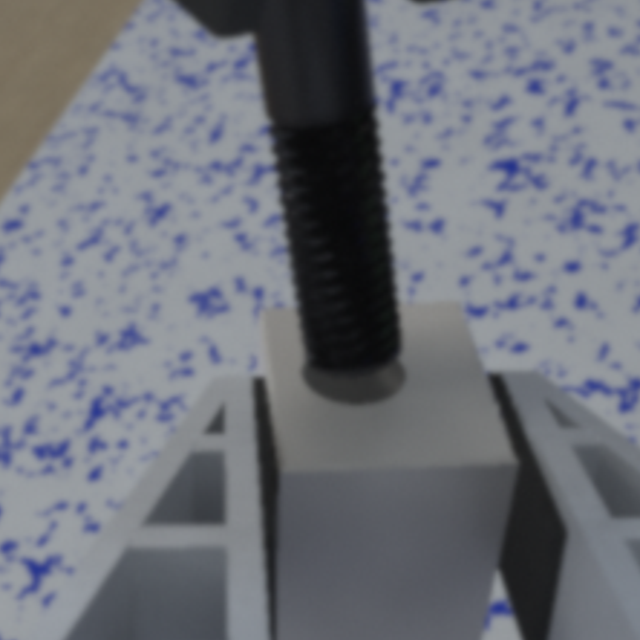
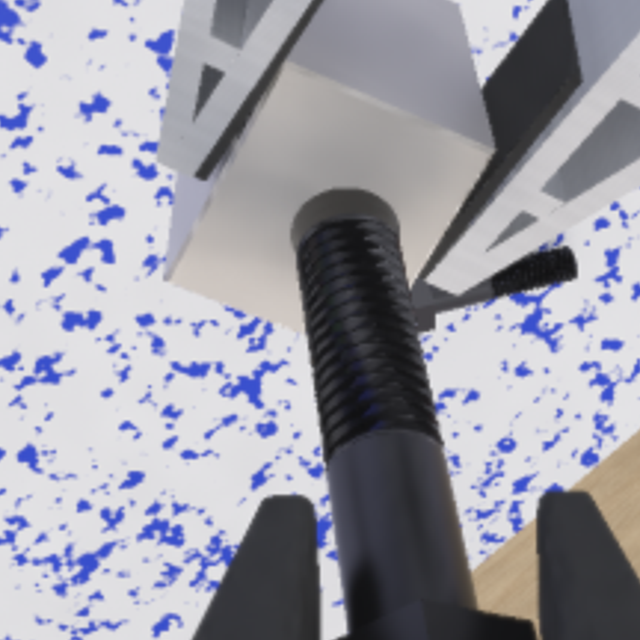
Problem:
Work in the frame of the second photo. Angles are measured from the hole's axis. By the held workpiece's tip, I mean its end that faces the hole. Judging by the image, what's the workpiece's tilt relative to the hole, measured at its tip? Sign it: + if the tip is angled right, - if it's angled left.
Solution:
-5°

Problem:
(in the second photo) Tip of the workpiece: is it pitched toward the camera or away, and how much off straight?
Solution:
Toward, 11°

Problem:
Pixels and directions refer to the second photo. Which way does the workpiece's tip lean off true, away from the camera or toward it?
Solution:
Toward

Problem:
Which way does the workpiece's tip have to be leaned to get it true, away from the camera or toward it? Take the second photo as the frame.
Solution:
Away
